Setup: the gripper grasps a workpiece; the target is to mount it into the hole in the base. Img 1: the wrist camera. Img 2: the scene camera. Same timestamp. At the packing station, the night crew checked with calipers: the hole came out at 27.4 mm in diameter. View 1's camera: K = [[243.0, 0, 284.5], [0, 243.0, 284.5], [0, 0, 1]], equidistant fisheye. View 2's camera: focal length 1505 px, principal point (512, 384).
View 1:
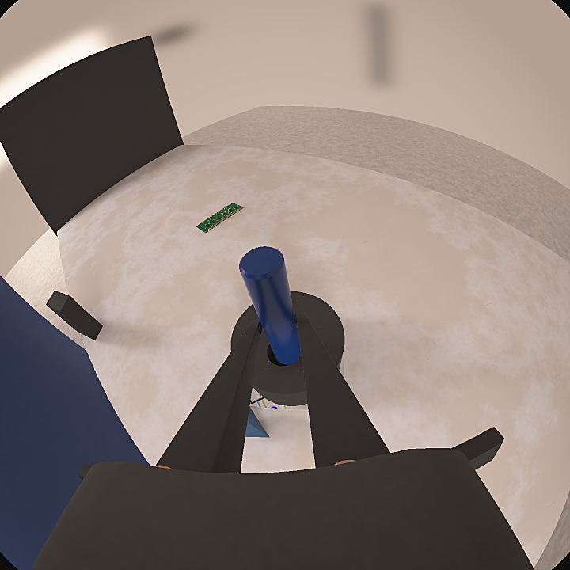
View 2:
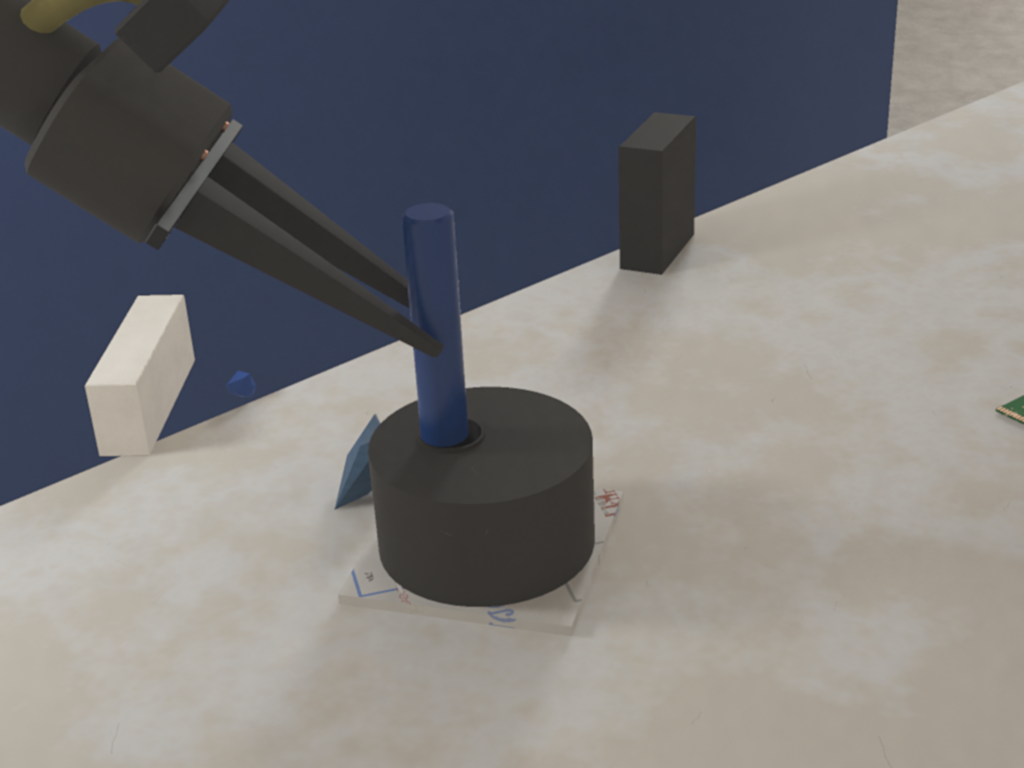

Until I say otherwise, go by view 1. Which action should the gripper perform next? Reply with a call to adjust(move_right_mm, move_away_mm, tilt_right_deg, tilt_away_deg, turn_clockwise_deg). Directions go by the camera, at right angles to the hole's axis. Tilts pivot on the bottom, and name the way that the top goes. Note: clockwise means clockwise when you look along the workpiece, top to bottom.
adjust(-3.5, 3.3, 0, 0, 0)
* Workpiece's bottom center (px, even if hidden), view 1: (288, 353)
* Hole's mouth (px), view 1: (282, 351)
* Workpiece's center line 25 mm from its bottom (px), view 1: (284, 340)
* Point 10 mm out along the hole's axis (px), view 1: (281, 346)
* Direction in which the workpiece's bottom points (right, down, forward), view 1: [0.13, 0.62, 0.77]
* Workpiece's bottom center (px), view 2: (444, 436)
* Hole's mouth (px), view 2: (451, 432)
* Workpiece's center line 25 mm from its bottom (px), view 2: (441, 388)
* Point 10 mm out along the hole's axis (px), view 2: (450, 413)
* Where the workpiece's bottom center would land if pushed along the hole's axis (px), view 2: (444, 437)
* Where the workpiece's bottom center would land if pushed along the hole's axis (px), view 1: (288, 353)
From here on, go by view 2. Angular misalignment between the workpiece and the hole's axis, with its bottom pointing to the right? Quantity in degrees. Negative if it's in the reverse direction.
0
